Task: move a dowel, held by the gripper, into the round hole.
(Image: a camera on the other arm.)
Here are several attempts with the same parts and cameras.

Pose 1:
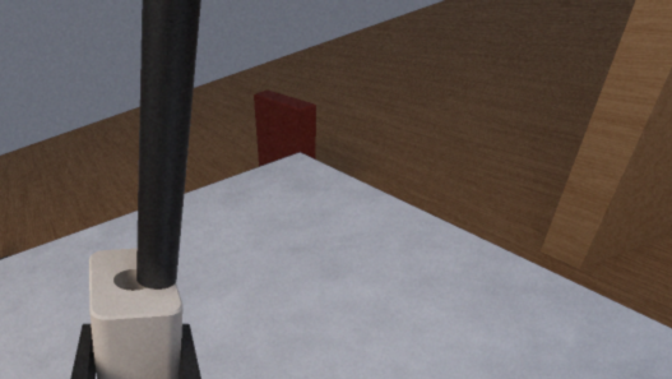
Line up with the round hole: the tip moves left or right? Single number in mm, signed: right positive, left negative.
-5
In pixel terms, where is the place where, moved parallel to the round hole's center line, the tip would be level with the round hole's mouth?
(156, 280)
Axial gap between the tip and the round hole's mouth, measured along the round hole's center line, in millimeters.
1 mm

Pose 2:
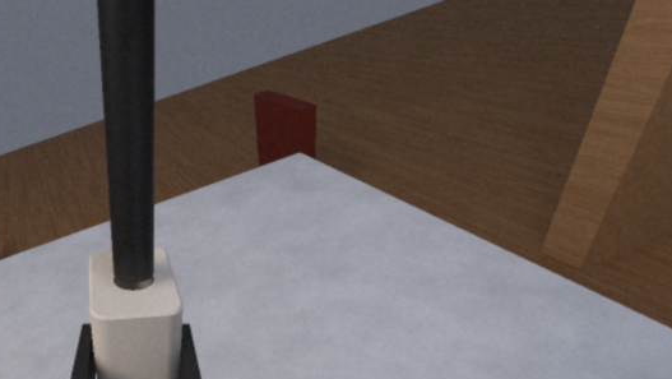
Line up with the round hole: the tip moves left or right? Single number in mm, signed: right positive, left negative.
0
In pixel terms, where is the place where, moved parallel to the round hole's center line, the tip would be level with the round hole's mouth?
(133, 279)
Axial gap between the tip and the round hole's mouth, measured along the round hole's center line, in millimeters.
2 mm

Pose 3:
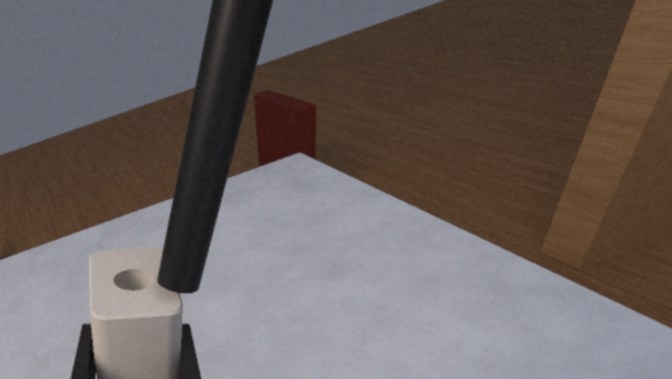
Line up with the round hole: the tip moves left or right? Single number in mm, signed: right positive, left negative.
-10
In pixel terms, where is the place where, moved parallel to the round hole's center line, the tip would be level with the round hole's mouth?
(177, 293)
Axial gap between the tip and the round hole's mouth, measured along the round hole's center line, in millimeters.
3 mm

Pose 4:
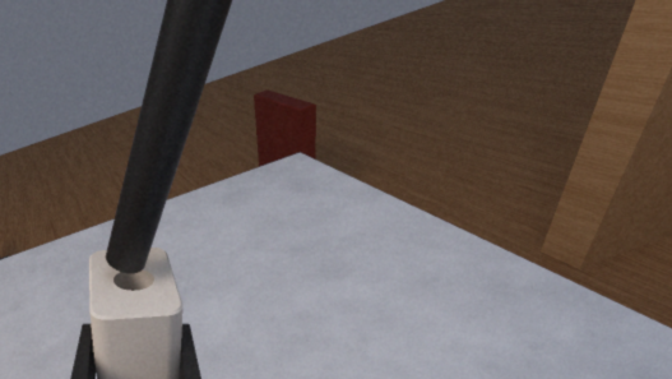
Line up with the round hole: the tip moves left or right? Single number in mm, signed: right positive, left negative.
2
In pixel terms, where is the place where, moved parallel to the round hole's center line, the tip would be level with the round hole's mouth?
(126, 277)
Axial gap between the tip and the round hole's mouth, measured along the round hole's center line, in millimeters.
5 mm

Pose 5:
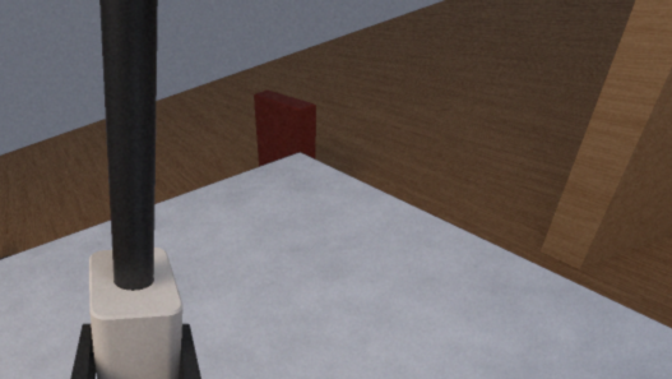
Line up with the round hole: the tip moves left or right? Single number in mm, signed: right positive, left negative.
0
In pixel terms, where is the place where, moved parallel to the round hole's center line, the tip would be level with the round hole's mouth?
(133, 279)
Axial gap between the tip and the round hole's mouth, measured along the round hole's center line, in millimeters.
0 mm

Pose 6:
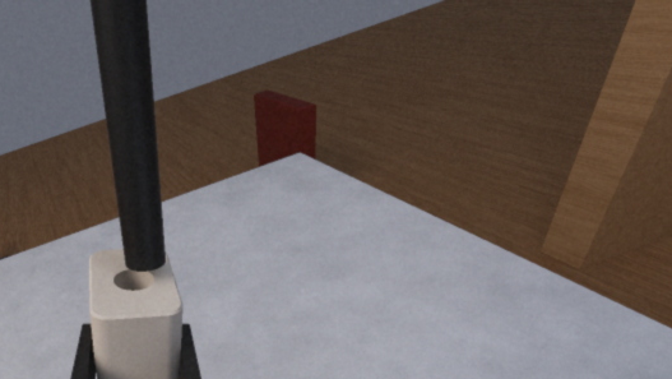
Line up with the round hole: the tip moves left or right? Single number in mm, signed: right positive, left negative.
-3
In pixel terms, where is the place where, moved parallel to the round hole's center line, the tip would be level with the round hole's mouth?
(145, 276)
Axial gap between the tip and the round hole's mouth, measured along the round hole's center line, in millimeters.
4 mm

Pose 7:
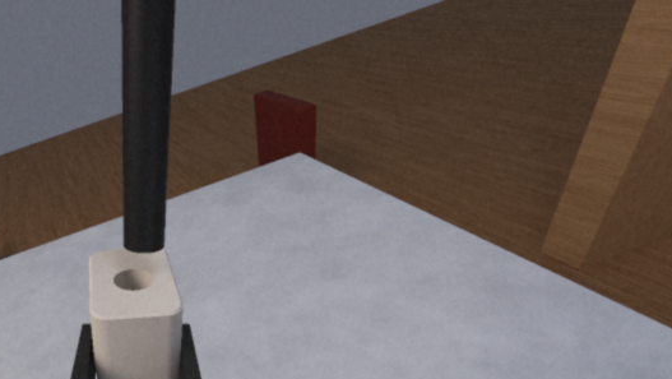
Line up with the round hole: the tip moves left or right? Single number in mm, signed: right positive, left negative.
-2
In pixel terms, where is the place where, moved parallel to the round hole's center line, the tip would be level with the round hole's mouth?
(144, 273)
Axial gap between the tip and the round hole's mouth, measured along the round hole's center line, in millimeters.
7 mm

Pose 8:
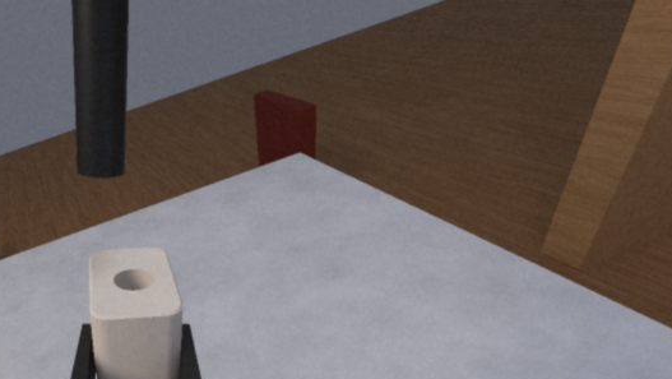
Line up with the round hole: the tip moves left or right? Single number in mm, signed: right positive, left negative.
6
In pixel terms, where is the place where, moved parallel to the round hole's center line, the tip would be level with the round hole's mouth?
(108, 282)
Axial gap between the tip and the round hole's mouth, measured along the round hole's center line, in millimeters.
26 mm
